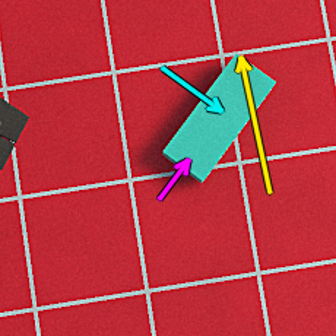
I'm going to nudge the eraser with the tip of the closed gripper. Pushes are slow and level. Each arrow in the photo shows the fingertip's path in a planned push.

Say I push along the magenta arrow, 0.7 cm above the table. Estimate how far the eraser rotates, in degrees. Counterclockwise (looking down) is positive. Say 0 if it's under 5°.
0
